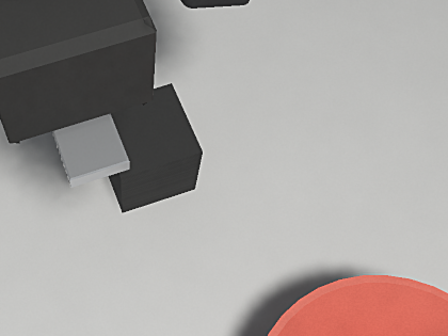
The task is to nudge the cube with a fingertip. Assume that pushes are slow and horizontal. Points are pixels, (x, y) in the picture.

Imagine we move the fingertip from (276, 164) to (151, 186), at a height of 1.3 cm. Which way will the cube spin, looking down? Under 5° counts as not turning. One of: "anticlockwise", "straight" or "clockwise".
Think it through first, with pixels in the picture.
In the picture, it goes mostly left.
The center of mass is at (146, 149). Projected to the push's height, it's at (146, 157).
The push's line passes below the center of mass.
Pushing left, below the center of mass, turns it clockwise.
Answer: clockwise
